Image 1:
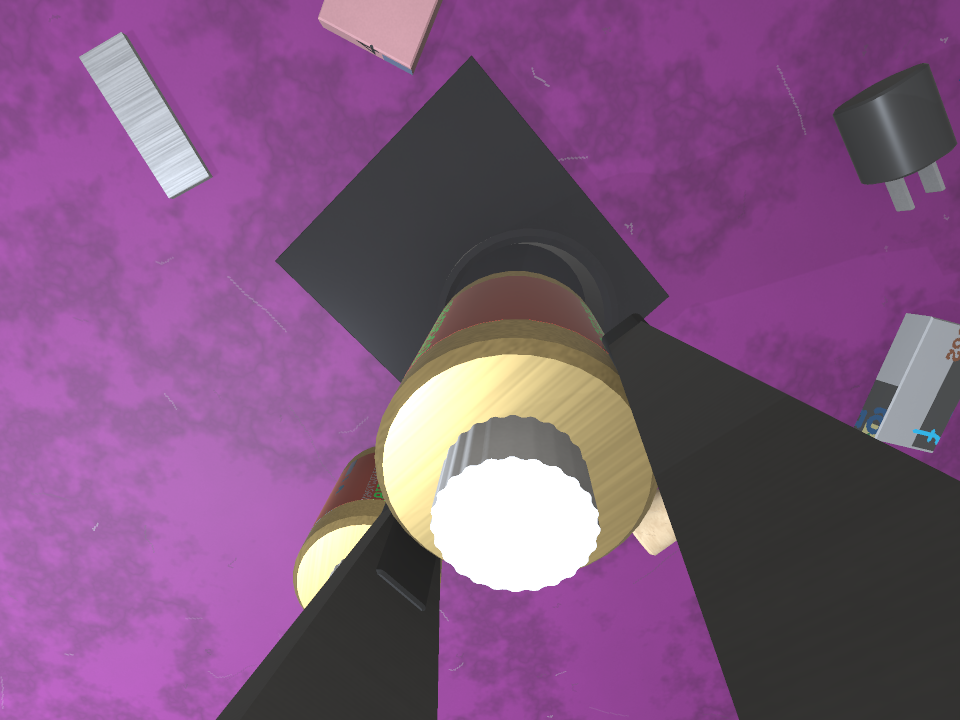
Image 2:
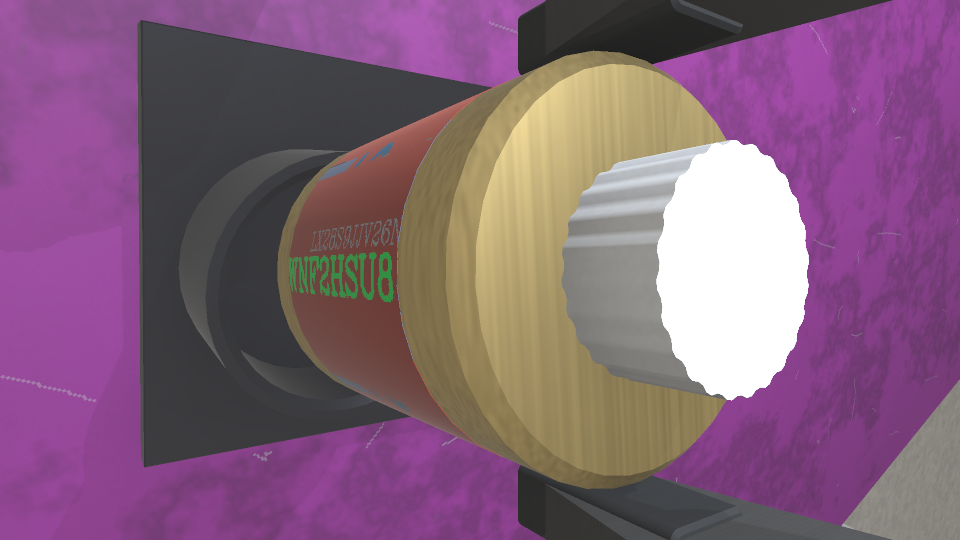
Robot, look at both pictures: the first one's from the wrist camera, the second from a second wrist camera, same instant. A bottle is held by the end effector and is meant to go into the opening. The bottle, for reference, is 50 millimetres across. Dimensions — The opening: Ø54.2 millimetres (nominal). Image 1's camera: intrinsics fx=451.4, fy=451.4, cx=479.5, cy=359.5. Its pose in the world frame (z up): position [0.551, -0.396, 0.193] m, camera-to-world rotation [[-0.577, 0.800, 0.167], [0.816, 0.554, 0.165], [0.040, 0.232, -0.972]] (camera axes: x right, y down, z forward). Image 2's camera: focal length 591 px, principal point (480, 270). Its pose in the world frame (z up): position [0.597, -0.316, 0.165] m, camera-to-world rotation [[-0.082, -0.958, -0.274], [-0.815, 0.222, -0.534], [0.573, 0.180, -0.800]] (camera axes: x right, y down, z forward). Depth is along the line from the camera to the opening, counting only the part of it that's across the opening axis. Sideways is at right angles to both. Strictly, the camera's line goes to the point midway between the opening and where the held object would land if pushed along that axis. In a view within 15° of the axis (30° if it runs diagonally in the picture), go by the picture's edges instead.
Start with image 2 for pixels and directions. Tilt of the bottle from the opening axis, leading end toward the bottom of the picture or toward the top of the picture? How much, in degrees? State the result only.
9° down
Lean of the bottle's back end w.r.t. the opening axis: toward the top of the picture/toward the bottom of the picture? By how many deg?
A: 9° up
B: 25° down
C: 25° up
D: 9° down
A
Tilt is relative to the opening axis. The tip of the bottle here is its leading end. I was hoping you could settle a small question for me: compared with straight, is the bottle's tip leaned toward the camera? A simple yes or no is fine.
No
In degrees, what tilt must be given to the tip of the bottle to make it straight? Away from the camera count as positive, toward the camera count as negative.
-6°
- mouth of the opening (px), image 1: (527, 323)
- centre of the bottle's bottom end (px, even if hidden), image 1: (515, 353)
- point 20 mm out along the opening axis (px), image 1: (537, 334)
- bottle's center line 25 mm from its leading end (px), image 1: (514, 389)
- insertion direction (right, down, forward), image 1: [-0.04, -0.23, 0.97]
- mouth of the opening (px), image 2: (352, 290)
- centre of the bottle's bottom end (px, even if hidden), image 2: (402, 270)
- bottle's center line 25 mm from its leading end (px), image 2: (471, 270)
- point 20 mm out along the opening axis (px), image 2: (392, 310)
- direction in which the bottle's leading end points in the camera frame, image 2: [-0.56, 0.00, 0.83]
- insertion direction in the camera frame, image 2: [-0.57, -0.18, 0.80]
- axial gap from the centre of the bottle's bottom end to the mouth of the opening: 22.1 mm
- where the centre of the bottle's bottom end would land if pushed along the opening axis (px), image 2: (357, 252)
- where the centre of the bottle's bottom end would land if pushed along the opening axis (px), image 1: (507, 339)
